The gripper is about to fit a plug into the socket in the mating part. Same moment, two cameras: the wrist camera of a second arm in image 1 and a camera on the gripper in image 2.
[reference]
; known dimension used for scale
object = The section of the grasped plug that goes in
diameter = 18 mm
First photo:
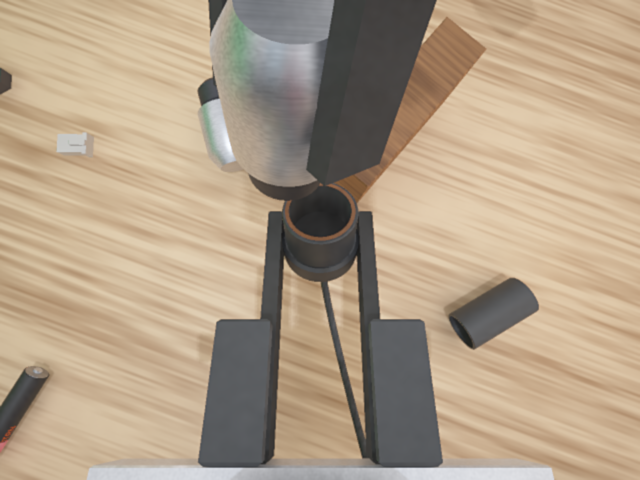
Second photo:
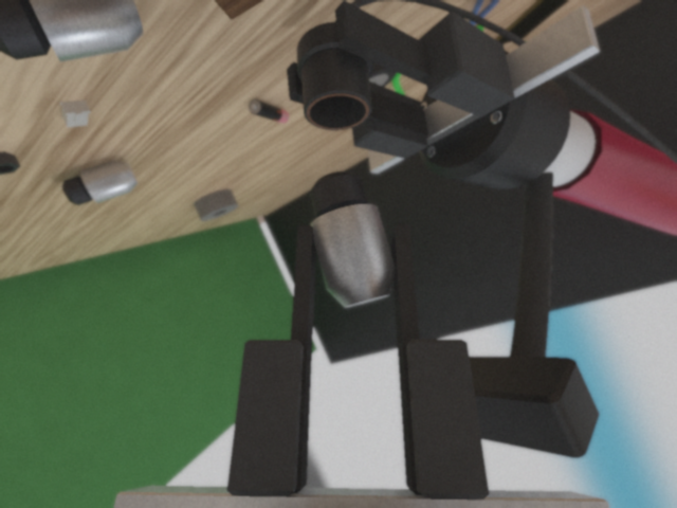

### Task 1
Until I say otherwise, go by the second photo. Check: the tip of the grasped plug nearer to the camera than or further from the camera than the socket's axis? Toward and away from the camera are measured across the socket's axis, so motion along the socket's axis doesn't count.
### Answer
further
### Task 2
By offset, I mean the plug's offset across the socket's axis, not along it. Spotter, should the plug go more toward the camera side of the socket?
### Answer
Yes
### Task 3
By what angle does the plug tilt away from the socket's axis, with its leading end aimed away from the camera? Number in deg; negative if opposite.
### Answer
-1
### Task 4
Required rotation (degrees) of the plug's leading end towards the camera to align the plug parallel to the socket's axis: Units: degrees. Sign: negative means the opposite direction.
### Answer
-1
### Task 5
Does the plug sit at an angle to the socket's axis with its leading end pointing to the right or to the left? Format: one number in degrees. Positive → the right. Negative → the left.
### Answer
-12
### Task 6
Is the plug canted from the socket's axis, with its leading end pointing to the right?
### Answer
no
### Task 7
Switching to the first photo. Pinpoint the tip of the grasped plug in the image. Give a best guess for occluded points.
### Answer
(286, 172)
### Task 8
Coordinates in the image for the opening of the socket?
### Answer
(320, 210)
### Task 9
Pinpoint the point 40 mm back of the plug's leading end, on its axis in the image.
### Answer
(290, 18)
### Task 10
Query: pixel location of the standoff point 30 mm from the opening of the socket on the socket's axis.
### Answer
(319, 131)
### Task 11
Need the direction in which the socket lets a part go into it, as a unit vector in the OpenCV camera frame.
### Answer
[0.00, 0.51, 0.86]
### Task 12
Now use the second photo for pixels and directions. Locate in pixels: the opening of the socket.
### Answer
(337, 113)
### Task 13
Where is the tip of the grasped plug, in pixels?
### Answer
(333, 179)
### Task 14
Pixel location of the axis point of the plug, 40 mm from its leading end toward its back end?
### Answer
(365, 293)
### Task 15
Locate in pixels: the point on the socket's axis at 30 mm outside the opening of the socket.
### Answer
(343, 199)
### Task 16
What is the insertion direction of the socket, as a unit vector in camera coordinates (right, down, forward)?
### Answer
[-0.06, -0.98, 0.21]
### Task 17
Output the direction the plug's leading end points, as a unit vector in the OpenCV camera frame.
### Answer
[-0.26, -0.95, 0.20]
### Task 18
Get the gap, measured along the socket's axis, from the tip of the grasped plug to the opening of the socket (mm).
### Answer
20 mm
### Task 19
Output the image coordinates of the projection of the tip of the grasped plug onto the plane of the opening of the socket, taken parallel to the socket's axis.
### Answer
(330, 126)
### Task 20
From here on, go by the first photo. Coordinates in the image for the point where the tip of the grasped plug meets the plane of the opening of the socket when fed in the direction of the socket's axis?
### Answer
(292, 218)
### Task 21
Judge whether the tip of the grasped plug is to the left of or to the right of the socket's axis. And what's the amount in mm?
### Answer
left, 8 mm
